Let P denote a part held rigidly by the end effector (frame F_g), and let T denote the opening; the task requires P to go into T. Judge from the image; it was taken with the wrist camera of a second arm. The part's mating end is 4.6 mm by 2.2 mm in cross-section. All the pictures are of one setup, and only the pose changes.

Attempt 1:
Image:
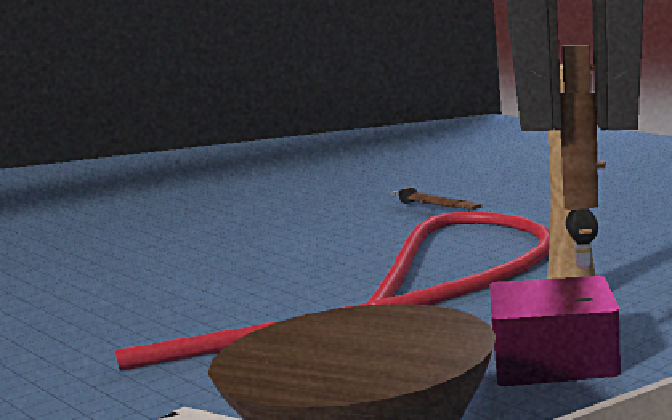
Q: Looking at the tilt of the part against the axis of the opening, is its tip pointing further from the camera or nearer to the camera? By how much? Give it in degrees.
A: 2° further
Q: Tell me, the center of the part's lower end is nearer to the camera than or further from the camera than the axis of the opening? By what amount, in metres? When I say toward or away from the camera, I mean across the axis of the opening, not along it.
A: 0.002 m further
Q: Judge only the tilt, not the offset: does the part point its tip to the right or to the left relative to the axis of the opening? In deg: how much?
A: 0°
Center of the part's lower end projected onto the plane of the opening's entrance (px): (584, 298)

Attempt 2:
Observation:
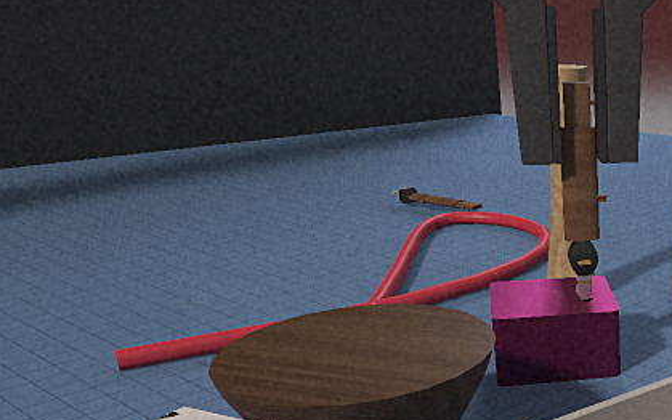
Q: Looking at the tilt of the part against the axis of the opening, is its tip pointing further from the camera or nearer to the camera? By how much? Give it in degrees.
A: 0°
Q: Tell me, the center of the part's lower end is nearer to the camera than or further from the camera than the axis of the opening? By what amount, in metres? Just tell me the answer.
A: 0.000 m
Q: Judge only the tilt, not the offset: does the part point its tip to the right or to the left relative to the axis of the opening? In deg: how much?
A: 0°
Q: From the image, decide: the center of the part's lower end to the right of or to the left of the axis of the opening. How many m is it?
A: 0.000 m
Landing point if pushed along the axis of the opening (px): (584, 299)

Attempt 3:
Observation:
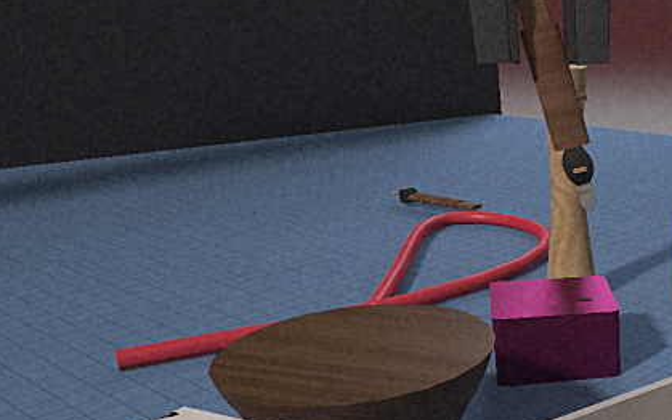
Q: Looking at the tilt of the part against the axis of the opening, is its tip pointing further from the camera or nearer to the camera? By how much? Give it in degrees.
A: 1° further
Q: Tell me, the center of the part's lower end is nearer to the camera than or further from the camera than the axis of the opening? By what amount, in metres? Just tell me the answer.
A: 0.000 m
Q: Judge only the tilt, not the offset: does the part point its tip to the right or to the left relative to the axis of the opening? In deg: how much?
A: 14° right
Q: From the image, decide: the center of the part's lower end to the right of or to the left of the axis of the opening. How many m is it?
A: 0.003 m right
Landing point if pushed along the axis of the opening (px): (593, 299)

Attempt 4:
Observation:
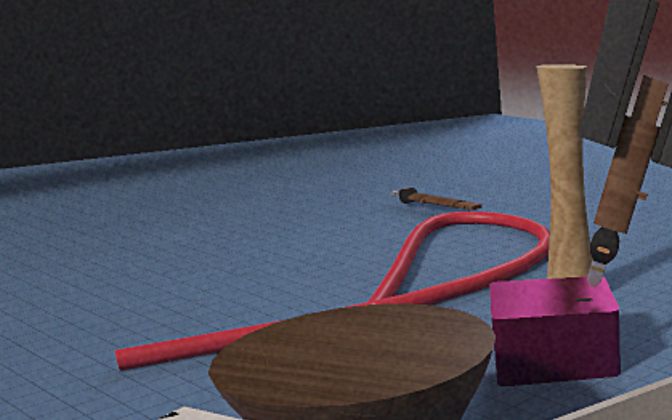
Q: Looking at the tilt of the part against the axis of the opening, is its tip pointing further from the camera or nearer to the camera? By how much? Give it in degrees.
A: 1° nearer
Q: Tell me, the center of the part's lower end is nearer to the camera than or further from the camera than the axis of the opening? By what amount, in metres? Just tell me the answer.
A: 0.000 m
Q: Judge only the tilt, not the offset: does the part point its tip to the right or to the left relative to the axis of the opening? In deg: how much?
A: 18° left
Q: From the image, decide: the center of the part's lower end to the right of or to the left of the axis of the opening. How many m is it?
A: 0.003 m right
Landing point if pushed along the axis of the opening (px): (592, 299)
